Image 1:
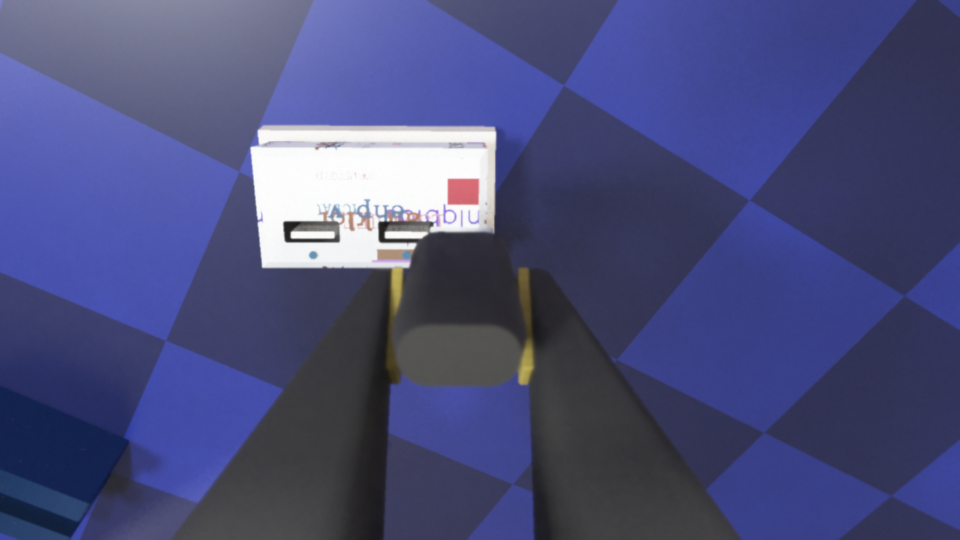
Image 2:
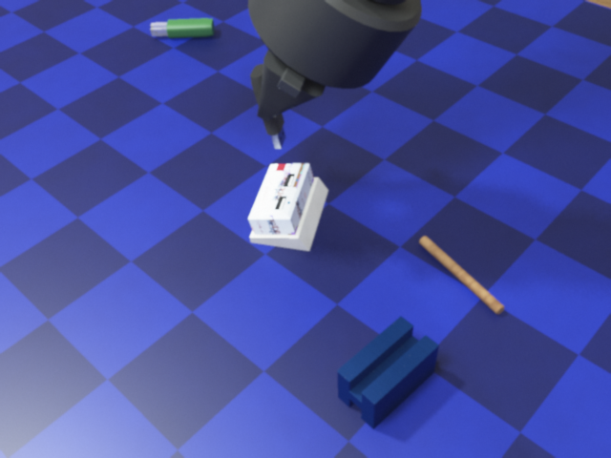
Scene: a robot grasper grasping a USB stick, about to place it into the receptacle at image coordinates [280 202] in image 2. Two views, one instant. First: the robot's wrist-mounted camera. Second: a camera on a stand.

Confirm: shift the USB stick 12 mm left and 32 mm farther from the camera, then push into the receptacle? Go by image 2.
No. That move goes the wrong way. Move the USB stick 12 mm left and 32 mm closer to the camera. Then push it straight in.
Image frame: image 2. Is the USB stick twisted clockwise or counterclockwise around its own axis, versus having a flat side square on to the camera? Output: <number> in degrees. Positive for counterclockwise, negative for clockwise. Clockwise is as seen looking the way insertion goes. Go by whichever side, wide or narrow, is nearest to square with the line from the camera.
-26
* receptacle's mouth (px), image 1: [311, 231]
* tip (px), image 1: [461, 238]
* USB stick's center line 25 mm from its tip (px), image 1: [460, 279]
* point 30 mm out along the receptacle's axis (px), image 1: [274, 271]
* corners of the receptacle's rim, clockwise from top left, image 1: [282, 220], [339, 220], [340, 243], [284, 243]
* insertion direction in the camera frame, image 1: [-0.03, -0.30, 0.95]
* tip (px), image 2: [280, 143]
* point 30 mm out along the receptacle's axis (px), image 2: [267, 165]
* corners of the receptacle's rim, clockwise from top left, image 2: [279, 196], [287, 195], [282, 210], [274, 210]
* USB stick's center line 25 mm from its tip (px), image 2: [270, 110]
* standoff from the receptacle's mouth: 20 mm
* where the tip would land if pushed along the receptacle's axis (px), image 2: [288, 167]
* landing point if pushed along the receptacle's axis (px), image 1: [461, 215]
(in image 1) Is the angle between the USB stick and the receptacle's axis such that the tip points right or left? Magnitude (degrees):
0 deg
